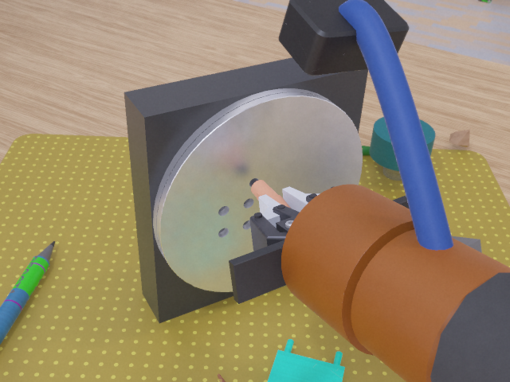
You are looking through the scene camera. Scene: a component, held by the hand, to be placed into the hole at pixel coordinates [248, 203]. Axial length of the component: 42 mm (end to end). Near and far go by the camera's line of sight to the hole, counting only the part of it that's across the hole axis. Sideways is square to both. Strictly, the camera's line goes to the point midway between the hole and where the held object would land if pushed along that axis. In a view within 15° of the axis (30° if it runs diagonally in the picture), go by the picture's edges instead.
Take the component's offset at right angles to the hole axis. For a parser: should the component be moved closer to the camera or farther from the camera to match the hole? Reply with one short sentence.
It should be moved farther from the camera.

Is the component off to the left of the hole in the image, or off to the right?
It's off to the right.

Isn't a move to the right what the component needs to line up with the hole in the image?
No
